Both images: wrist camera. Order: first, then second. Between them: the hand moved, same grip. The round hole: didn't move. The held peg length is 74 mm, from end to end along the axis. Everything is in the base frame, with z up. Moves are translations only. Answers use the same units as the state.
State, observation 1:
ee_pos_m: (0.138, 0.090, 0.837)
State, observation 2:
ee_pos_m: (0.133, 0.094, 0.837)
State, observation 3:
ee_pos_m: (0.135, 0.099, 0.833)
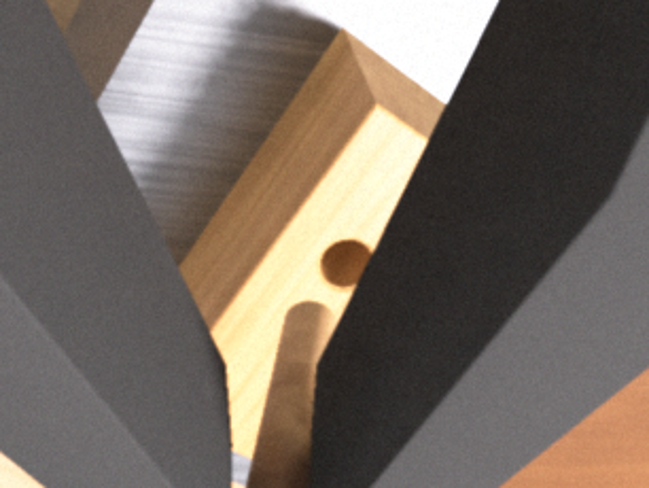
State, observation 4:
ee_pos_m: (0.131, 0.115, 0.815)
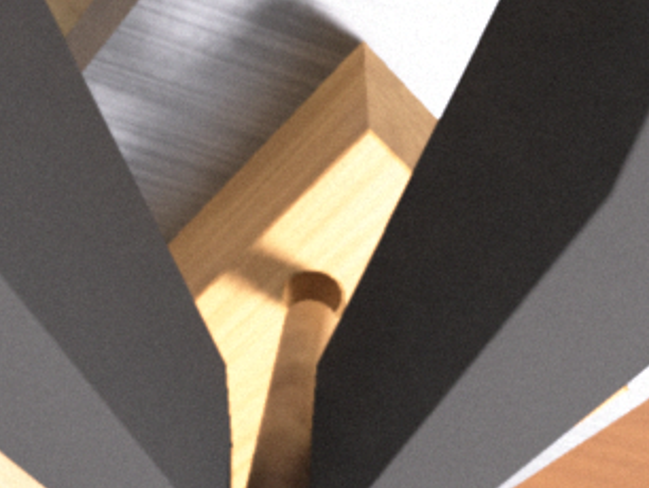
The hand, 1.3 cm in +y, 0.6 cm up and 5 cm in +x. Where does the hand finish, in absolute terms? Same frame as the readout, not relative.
(0.181, 0.128, 0.821)

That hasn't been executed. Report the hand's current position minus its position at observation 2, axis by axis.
(-0.002, 0.021, -0.022)

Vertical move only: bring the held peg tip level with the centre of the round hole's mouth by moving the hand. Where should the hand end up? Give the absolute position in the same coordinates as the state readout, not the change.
(0.131, 0.115, 0.807)
